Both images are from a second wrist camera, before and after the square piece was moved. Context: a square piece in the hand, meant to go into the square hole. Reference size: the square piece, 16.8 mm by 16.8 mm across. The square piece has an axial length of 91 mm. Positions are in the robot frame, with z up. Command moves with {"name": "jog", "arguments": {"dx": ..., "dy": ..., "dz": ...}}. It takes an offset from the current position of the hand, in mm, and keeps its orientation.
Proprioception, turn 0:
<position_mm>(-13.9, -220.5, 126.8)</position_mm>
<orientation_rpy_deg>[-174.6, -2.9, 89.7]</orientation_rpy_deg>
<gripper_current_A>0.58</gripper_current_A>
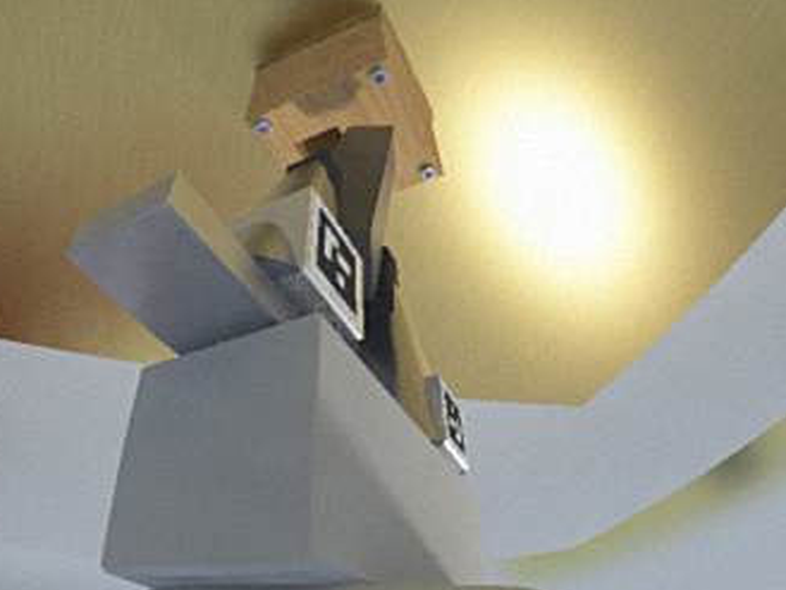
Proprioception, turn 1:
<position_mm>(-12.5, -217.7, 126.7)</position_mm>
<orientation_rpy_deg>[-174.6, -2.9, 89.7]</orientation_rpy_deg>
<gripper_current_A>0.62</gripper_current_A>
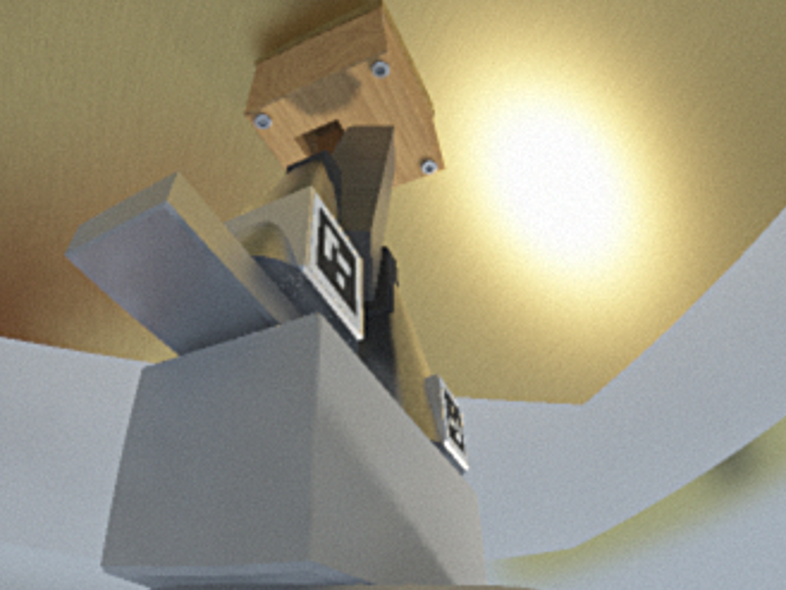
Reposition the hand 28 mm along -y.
{"name": "jog", "arguments": {"dx": 0.0, "dy": -28.0, "dz": 0.0}}
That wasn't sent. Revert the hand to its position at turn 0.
{"name": "jog", "arguments": {"dx": -1.4, "dy": -2.8, "dz": 0.1}}
